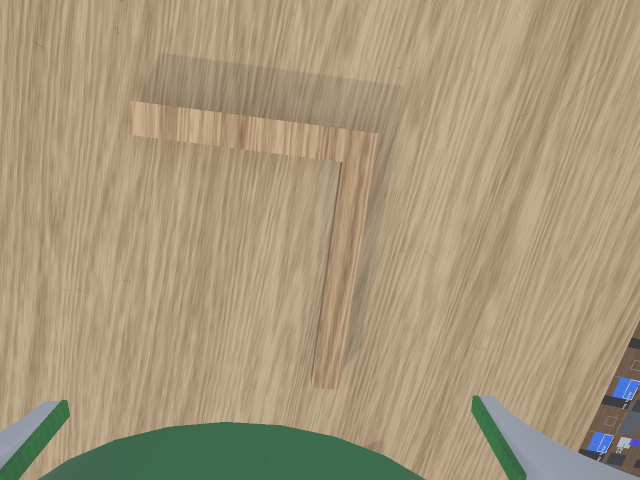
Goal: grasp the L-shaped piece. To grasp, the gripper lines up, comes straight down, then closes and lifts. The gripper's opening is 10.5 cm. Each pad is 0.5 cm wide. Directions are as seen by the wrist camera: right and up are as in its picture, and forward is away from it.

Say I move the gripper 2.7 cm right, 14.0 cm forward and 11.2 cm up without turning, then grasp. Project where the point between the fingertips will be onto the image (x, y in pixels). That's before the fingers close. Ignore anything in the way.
(344, 122)

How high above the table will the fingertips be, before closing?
0.4 cm

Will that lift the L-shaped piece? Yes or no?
No

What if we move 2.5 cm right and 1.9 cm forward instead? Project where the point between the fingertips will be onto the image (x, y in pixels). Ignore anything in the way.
(362, 381)

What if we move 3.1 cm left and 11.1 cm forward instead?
(235, 323)

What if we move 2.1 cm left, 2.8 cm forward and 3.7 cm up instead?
(219, 260)

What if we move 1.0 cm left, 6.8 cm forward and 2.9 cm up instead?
(267, 273)

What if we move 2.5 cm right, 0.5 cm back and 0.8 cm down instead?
(371, 445)

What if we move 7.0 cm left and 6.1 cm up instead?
(6, 170)

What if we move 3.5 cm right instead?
(406, 405)
